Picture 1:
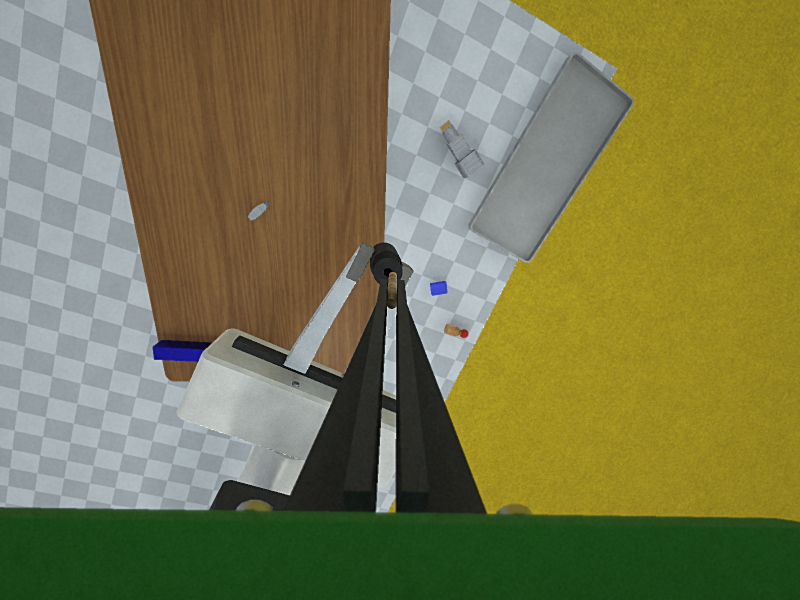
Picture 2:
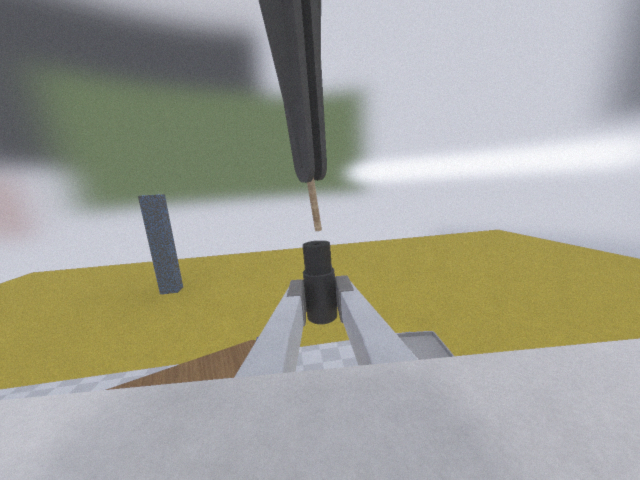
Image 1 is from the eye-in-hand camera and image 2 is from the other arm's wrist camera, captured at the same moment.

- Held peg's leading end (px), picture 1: (392, 275)
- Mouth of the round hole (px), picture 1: (387, 272)
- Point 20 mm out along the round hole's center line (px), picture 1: (390, 281)
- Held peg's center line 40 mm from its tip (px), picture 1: (392, 297)
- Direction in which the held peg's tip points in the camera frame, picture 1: [-0.01, -0.31, 0.95]
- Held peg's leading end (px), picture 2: (318, 230)
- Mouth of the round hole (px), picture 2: (316, 243)
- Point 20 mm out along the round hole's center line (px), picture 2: (313, 211)
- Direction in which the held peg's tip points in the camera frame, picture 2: [0.16, 0.95, 0.26]
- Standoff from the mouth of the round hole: 8 mm
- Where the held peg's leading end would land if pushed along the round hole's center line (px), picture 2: (319, 243)
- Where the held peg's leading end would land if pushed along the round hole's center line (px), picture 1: (391, 272)
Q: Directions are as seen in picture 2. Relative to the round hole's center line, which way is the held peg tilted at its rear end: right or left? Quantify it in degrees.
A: Left, 4 degrees
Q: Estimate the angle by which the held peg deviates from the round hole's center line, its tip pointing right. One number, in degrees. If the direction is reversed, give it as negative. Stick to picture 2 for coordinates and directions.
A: +4
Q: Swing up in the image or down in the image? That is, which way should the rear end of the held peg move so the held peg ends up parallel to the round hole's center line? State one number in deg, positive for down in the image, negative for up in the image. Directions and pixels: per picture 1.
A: 0
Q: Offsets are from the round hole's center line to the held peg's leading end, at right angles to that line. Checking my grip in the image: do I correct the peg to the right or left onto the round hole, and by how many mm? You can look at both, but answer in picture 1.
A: Left, 2 mm
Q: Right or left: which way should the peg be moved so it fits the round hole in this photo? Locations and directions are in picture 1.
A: left
